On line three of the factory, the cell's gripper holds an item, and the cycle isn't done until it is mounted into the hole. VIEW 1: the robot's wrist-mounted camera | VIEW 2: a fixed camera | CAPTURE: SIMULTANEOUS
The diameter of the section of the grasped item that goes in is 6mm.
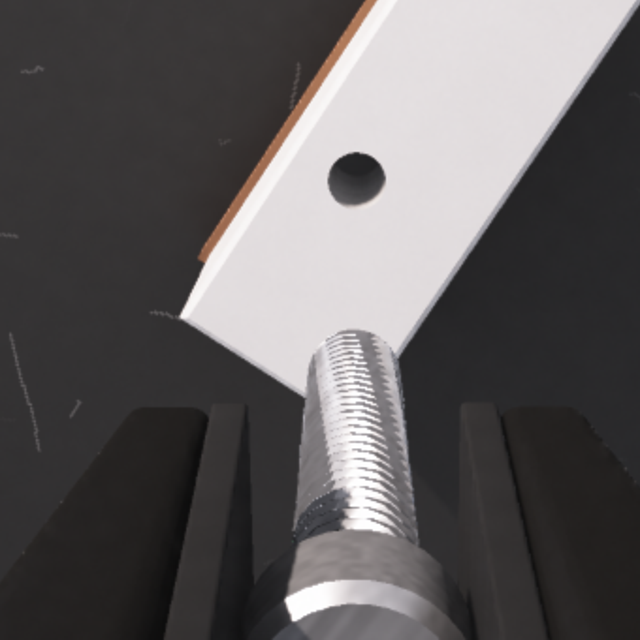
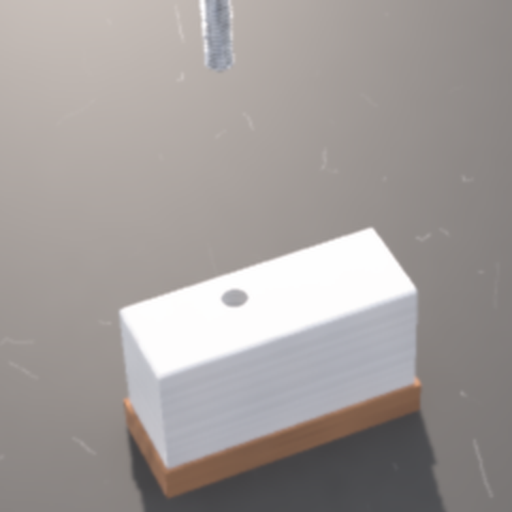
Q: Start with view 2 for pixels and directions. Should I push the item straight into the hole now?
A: Yes. It's lined up and straight, so guide it straight in.
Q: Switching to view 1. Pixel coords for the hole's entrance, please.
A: (356, 181)
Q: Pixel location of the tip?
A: (353, 371)
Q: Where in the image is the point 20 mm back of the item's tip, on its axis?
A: (354, 506)
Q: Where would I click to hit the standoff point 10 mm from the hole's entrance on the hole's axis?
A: (356, 197)
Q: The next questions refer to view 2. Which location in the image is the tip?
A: (219, 63)
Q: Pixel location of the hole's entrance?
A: (234, 298)
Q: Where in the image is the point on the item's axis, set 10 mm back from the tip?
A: (217, 23)
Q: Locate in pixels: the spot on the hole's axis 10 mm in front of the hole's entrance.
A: (232, 266)
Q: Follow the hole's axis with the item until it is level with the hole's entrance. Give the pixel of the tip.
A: (233, 298)
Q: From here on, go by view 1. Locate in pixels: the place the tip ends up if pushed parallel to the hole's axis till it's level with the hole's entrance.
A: (355, 182)
